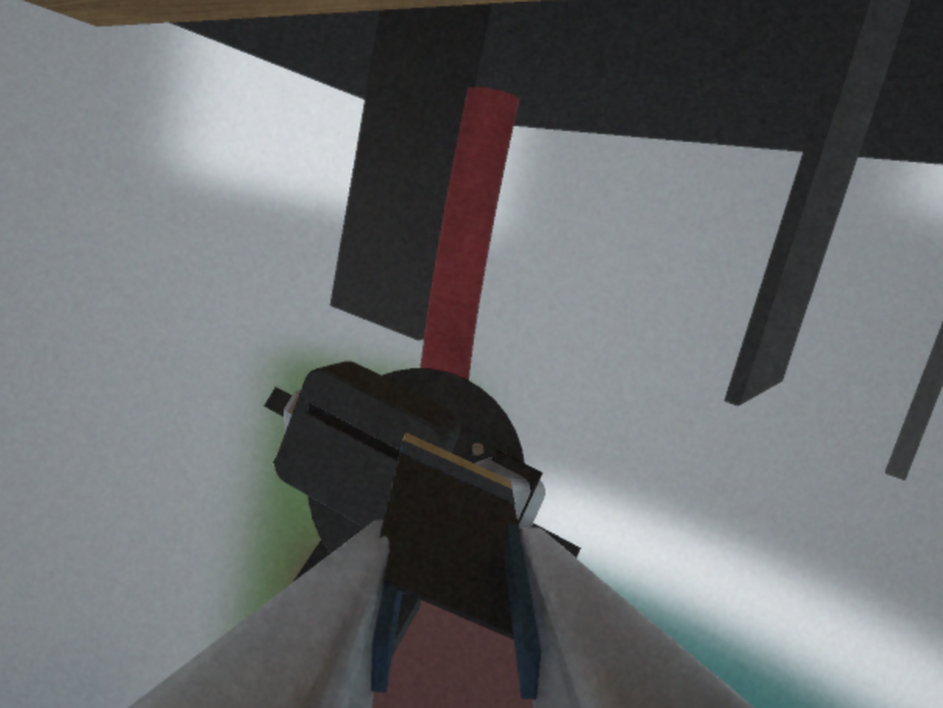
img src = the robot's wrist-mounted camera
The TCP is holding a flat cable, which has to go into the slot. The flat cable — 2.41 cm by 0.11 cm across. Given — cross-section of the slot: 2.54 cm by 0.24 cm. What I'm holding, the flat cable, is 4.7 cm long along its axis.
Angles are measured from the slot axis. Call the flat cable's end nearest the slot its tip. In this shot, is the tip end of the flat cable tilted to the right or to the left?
It's tilted to the left.
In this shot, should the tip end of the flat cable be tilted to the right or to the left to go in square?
It should be tilted to the right.
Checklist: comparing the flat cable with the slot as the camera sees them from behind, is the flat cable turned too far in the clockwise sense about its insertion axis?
Yes
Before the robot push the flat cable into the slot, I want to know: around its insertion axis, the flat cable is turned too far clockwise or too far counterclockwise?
Too far clockwise
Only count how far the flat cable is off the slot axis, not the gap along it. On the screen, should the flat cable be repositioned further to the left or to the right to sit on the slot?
It should be repositioned further to the left.
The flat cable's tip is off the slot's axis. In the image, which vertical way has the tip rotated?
Up
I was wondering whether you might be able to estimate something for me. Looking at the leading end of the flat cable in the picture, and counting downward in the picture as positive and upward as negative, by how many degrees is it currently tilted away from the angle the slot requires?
-8°
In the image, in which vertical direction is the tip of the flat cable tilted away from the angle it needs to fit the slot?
Up
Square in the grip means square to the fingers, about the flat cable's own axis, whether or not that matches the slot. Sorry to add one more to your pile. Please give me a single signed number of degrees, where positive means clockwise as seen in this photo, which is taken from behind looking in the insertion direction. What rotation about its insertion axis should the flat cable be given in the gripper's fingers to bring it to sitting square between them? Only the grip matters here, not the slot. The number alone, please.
-23
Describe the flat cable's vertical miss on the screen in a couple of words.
Too far down
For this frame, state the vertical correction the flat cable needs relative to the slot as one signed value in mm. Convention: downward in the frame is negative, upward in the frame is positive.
+1.4 mm
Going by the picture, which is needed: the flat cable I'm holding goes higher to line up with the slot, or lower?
higher
